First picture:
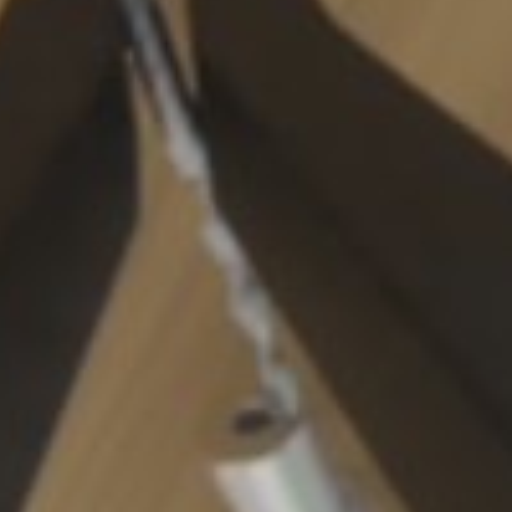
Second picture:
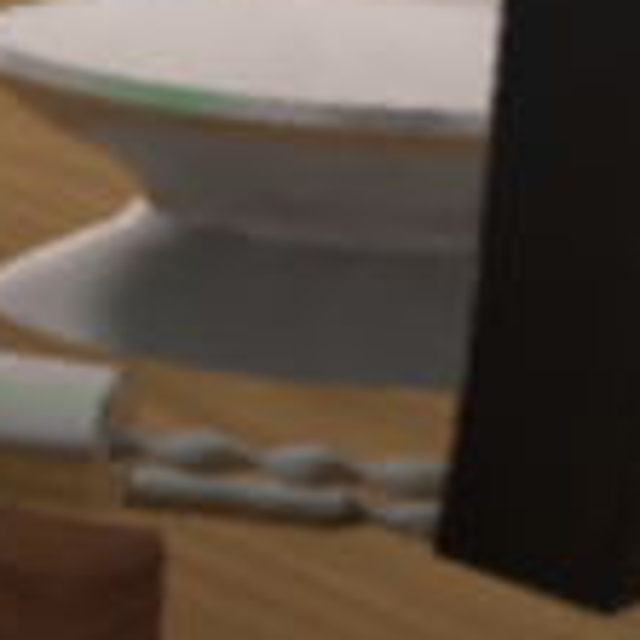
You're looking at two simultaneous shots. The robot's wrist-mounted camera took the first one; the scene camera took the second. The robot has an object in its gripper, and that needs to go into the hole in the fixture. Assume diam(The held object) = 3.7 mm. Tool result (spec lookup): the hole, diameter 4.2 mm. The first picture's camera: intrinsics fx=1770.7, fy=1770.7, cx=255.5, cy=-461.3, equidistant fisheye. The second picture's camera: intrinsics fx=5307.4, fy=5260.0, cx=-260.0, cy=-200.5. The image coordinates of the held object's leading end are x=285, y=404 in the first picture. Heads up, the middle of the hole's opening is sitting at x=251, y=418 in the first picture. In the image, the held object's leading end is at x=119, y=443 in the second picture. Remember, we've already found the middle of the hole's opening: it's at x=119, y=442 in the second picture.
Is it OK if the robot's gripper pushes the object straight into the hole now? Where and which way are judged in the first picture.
Not yet. Swing the object's tail end 2° left, pivoting on its leading end. Move the object 4 mm left and 1 mm to the far side. Then push it straight in.
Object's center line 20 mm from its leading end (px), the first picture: x=226, y=250
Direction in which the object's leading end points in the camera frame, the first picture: [0.27, 0.93, 0.26]
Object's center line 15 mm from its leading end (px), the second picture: x=294, y=465
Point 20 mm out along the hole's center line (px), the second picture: x=354, y=474
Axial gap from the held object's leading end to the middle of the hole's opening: 1 mm
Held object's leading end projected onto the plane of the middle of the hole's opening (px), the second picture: x=106, y=442
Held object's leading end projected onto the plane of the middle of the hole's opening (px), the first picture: x=288, y=412
